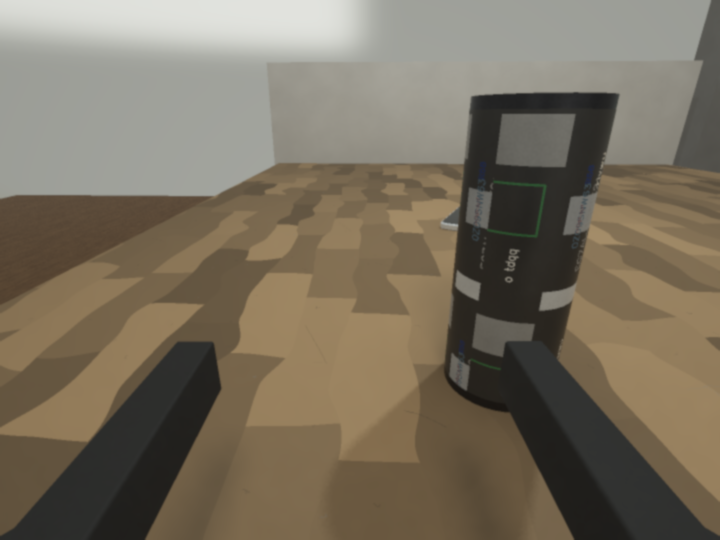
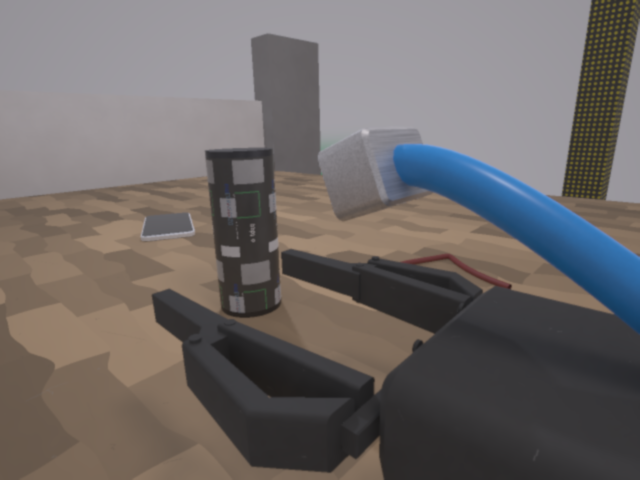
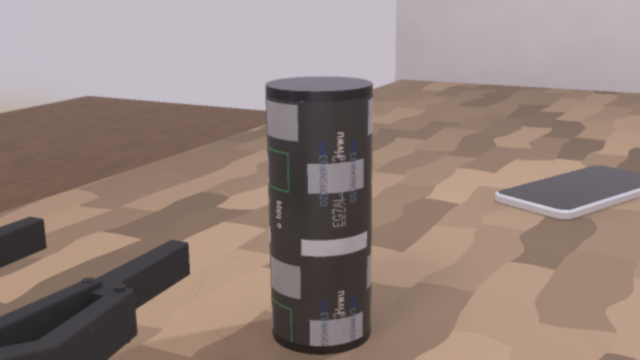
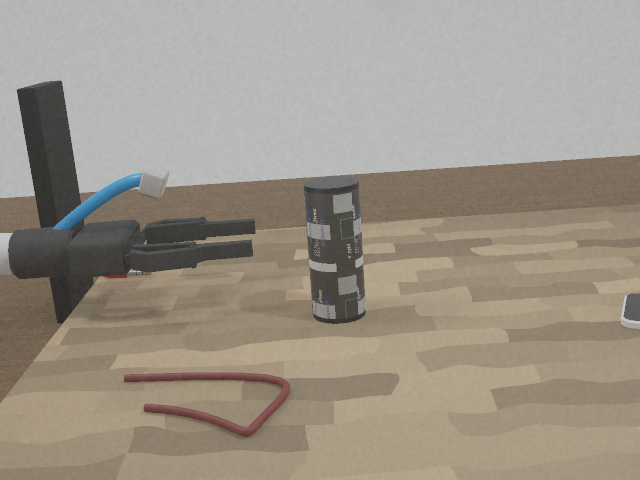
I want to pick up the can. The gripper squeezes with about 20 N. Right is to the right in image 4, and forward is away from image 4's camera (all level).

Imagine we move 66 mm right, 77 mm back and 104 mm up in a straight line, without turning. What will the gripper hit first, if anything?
Nothing
